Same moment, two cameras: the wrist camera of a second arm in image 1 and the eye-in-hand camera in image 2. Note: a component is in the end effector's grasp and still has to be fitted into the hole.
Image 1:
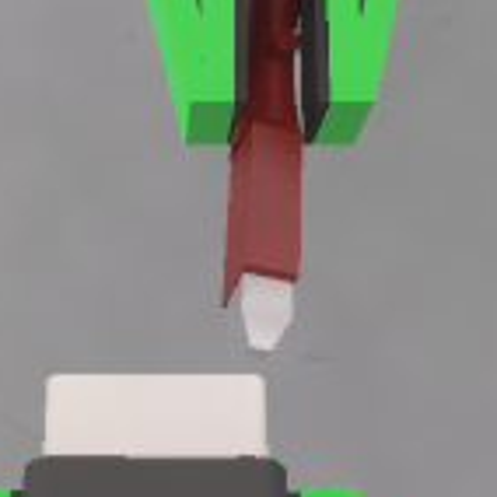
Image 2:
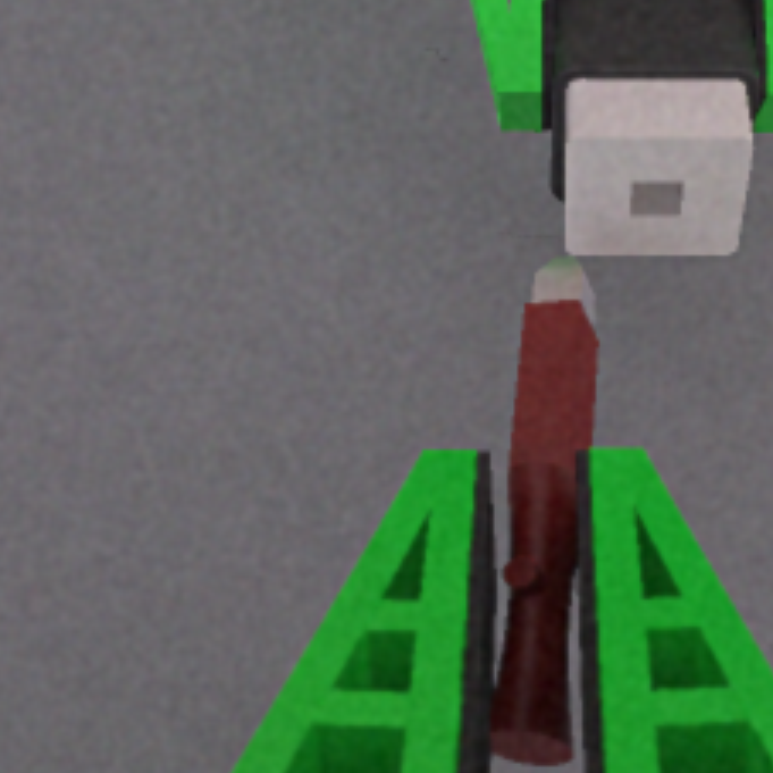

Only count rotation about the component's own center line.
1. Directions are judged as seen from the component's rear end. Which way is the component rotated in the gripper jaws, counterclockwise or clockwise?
Counterclockwise
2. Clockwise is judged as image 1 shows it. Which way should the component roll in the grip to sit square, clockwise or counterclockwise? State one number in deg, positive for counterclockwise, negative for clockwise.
+14.5
